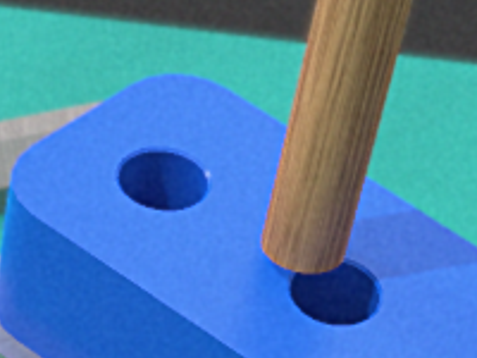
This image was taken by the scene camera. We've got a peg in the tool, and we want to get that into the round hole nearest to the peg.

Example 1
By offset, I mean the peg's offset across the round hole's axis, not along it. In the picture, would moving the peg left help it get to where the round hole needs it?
No
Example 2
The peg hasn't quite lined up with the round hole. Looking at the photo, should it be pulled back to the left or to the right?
It should be pulled back to the right.
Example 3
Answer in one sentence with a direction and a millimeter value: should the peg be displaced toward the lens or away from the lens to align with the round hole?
It should be displaced 3.3 mm toward the lens.
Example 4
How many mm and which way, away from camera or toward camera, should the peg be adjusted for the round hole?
3.3 mm toward the camera.
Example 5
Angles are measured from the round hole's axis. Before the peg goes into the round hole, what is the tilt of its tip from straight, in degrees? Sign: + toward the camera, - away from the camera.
+7.0°
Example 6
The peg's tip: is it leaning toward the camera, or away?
toward
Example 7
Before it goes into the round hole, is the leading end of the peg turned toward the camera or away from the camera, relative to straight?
toward
